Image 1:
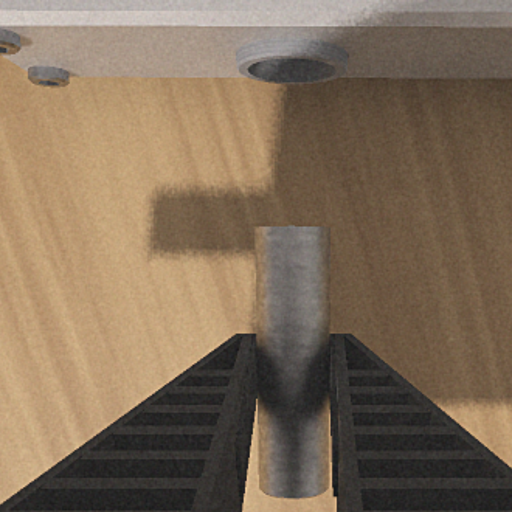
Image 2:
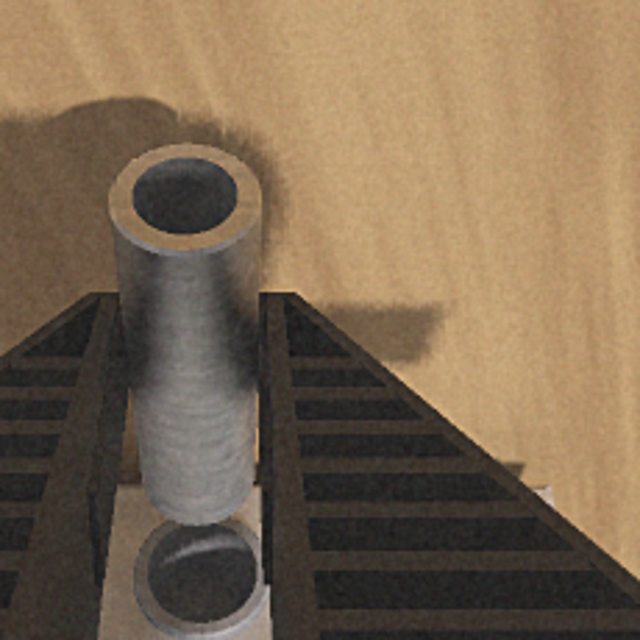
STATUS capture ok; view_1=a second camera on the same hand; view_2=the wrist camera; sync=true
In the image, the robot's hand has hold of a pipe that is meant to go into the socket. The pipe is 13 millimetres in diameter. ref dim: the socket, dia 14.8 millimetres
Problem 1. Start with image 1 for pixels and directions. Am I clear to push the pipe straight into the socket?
Yes. It's lined up and straight, so push it straight in.
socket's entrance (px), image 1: x=292, y=71
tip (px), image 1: x=292, y=227
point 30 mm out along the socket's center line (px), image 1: x=292, y=254
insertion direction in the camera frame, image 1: [0.00, -0.99, -0.17]
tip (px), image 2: x=198, y=475
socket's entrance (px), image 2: x=202, y=571
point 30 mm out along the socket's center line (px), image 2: x=197, y=454
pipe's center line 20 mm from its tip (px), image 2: x=193, y=376
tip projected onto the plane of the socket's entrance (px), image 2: x=202, y=571
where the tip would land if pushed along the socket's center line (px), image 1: x=292, y=70
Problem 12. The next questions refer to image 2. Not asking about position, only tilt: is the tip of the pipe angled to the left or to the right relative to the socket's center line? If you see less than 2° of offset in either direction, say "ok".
ok
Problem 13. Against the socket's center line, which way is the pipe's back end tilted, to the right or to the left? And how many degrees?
0°
